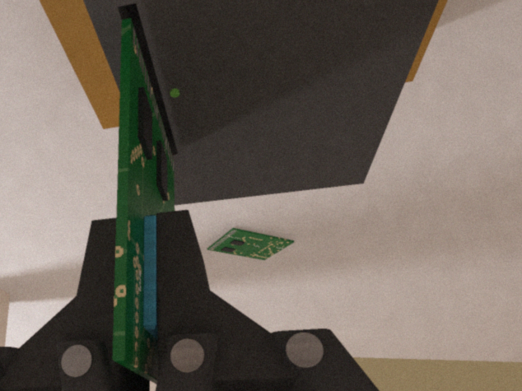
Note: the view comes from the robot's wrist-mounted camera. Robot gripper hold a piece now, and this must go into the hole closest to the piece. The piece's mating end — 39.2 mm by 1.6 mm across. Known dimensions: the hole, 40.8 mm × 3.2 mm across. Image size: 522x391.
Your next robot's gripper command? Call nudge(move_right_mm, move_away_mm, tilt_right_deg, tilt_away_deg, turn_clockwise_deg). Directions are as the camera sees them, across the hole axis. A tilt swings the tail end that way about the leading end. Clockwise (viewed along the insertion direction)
nudge(0.2, 0.2, 0, 0, 0)

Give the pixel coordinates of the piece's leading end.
(152, 103)

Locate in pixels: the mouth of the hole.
(154, 95)

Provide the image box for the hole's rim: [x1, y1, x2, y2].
[117, 3, 178, 155]

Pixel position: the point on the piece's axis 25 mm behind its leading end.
(153, 209)

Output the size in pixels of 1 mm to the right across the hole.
4.8

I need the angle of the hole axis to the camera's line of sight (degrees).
47°

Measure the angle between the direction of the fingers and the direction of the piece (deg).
0°

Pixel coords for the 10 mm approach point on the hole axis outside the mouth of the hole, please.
(154, 135)

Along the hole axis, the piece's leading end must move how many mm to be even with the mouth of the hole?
2.2 mm

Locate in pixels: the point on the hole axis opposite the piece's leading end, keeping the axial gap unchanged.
(154, 103)

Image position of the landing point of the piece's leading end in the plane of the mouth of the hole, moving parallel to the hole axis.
(152, 94)

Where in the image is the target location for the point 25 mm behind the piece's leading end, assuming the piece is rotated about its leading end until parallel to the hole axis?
(153, 209)
